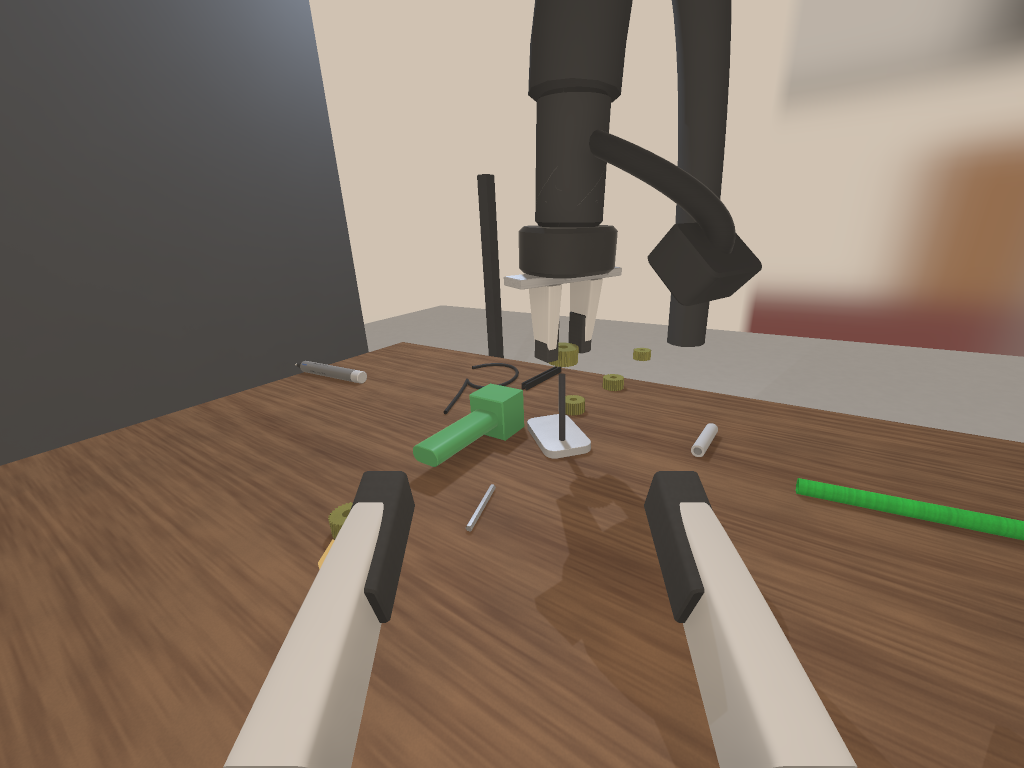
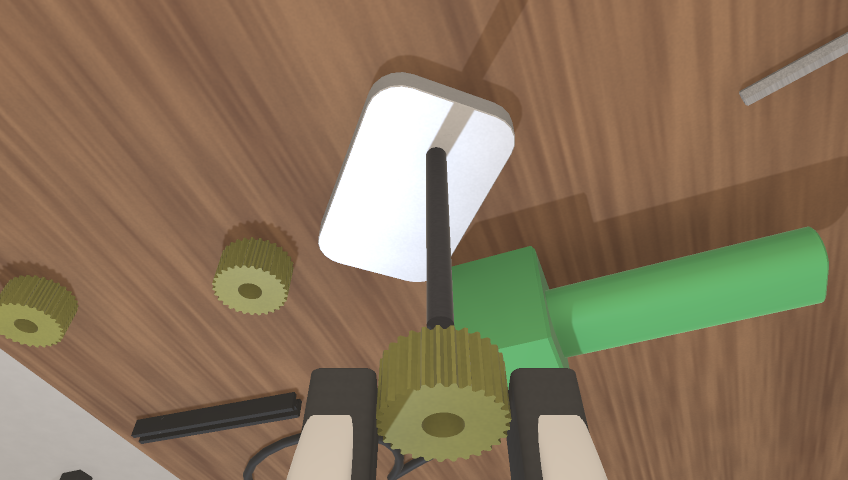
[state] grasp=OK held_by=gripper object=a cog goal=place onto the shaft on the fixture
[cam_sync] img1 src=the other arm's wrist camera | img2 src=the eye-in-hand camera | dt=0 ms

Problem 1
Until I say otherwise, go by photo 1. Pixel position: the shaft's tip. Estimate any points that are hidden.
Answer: (562, 374)
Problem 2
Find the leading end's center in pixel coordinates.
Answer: (562, 362)
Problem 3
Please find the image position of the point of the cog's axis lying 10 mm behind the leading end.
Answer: (563, 349)
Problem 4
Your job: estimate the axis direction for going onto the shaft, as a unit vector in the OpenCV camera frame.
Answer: [0.04, 0.93, 0.35]
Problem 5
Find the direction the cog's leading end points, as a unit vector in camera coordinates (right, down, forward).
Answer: [0.00, 0.92, 0.39]
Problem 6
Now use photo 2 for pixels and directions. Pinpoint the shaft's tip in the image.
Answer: (440, 325)
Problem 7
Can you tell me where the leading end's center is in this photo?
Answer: (441, 367)
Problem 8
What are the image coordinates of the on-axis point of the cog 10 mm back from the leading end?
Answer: (443, 414)
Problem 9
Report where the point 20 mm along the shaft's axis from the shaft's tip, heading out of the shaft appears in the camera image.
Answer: (442, 415)
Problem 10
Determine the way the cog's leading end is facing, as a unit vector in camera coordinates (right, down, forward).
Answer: [0.00, -0.64, 0.77]
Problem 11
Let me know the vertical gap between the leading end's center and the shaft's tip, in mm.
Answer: 10.5
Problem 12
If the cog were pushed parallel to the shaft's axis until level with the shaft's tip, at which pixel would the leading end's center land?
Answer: (440, 322)
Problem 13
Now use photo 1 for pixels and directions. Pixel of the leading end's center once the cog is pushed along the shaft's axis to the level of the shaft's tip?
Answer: (562, 374)
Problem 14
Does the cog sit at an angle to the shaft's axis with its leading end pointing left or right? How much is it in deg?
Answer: 2° left
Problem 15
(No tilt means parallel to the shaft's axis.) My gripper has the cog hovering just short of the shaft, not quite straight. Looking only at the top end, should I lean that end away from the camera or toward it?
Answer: Away from the camera.
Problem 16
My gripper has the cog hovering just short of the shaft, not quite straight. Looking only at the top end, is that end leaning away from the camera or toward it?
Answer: Toward the camera.
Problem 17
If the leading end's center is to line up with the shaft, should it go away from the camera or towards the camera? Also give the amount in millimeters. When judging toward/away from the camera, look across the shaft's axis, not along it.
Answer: 0.6 mm away
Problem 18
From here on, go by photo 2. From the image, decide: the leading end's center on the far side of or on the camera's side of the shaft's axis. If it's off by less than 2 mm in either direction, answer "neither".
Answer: neither
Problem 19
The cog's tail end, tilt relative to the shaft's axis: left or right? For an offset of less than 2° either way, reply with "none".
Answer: none
